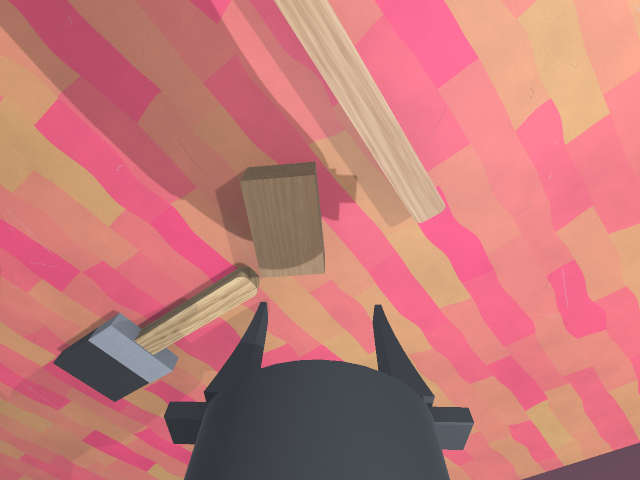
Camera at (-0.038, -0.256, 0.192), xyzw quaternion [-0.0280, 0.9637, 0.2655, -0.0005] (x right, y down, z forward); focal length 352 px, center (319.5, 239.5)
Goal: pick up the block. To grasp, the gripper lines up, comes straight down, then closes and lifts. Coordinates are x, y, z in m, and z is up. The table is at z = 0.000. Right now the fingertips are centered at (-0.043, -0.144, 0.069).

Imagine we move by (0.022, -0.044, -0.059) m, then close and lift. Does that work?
Yes

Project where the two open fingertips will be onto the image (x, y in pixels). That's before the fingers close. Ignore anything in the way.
(239, 173) and (330, 174)
